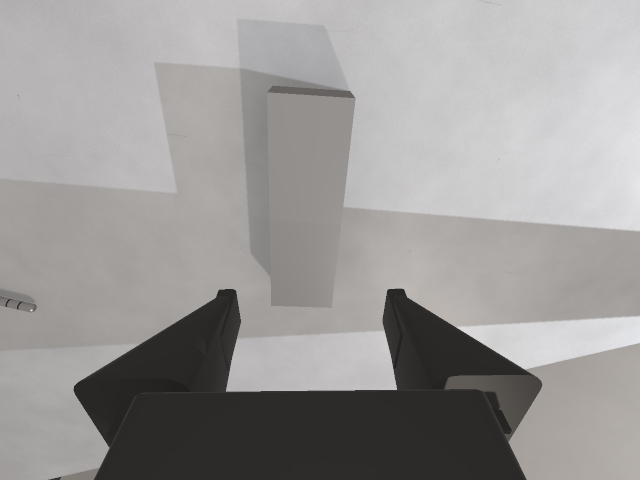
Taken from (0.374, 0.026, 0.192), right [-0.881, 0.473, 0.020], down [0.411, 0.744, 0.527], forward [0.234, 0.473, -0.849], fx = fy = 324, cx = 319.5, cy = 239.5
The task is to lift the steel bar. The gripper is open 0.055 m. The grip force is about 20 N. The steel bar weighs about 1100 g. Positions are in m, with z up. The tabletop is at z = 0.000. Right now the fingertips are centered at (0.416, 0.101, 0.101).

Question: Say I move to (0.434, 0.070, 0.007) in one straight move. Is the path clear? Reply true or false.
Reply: false

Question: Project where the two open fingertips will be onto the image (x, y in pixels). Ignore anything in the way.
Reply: (212, 172) and (305, 172)

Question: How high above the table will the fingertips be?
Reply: 0.007 m

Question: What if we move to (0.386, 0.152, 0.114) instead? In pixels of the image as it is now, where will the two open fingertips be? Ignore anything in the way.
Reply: (370, 385) and (508, 383)

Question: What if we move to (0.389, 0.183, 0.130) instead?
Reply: (400, 463) and (535, 461)
